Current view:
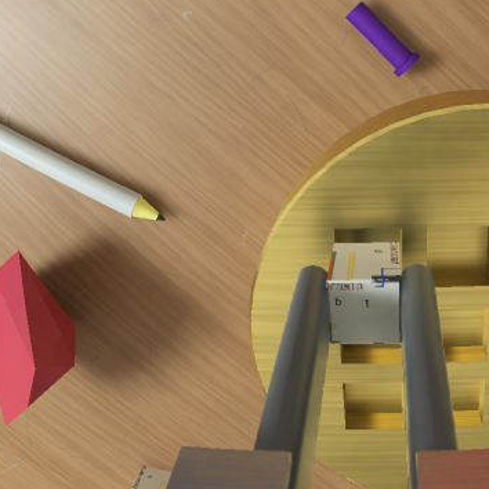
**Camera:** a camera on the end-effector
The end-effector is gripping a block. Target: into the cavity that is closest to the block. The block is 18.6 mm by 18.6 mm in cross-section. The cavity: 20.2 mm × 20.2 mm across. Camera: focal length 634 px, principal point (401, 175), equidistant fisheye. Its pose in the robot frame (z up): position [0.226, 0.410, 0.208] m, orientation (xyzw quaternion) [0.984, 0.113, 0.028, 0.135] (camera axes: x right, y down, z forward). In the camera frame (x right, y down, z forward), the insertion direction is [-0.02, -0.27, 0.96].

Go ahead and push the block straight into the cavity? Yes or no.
Yes. It's lined up and straight, so slide it straight in.
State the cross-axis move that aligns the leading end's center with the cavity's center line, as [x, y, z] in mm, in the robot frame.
[0.0, 0.0, 0.0]
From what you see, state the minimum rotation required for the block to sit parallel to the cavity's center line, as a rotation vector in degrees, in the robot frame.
[0, 0, 0]
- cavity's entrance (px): (368, 259)
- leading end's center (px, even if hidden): (367, 271)
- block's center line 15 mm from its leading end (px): (366, 294)
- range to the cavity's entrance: 19.4 cm
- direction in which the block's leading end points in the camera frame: [-0.02, -0.27, 0.96]
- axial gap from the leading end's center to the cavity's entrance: 9.4 mm
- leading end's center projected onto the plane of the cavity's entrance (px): (368, 258)
